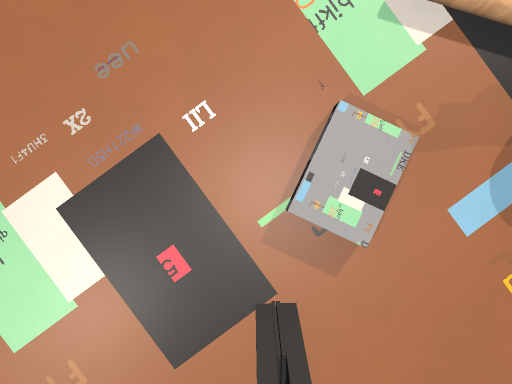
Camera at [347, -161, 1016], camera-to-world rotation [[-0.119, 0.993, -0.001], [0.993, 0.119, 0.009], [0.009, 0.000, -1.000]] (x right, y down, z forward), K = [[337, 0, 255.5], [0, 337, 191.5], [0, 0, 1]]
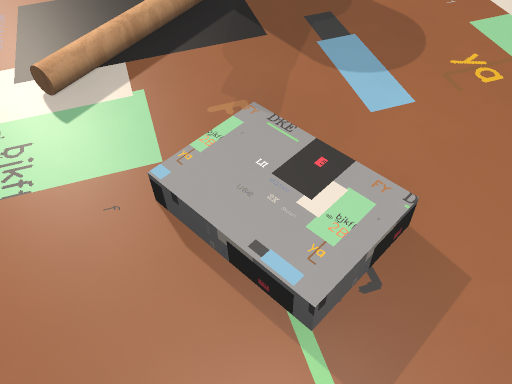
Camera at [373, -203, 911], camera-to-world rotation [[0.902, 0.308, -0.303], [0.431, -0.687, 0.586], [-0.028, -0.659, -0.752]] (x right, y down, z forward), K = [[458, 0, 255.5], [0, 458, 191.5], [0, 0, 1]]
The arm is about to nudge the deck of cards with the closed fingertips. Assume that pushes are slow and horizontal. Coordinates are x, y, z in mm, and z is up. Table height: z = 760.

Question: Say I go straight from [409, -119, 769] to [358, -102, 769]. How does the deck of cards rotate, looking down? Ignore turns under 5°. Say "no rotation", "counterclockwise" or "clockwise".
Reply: no rotation
